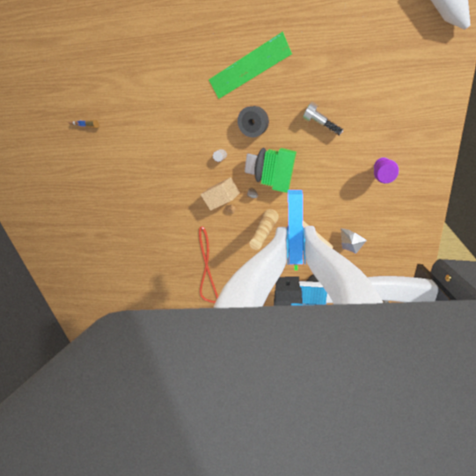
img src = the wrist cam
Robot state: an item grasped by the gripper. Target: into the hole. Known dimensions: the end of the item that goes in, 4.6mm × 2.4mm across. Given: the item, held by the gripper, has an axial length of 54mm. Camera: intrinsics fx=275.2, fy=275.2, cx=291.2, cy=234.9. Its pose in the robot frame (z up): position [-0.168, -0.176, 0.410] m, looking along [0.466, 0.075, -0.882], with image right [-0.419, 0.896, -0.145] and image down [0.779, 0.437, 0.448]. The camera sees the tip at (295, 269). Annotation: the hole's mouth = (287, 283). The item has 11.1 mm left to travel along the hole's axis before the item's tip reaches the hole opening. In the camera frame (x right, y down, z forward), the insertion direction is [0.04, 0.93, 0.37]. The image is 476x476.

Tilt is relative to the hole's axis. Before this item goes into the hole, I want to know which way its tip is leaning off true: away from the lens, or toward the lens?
Away from the lens
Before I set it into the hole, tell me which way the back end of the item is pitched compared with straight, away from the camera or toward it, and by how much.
Toward the camera by 2°
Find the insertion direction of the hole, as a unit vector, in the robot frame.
[0.88, 0.47, 0.09]
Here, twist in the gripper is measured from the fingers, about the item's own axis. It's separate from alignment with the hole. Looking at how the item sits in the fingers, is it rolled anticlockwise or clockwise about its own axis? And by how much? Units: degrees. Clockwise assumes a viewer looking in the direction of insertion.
Hard to tell from this view: probably between 13° clockwise and 55° anticlockwise. I'd look again from closer, or from another side.
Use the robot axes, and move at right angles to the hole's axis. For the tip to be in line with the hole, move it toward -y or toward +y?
-y
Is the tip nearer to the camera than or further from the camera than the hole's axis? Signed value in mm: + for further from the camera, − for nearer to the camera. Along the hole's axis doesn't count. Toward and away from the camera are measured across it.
-0.1
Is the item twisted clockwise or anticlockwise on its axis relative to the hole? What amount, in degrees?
Unclear from this view: probably between 32° clockwise and 35° anticlockwise. I'd look again from closer, or from another side.
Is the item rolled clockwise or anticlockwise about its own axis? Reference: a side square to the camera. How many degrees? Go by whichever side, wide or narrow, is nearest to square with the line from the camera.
Unclear from this view: probably between 58° clockwise and 9° anticlockwise. I'd look again from closer, or from another side.
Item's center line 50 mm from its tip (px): (295, 198)
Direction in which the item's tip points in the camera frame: [0.01, 0.92, 0.40]
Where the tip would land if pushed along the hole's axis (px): (296, 283)
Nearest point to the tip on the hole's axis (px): (286, 269)
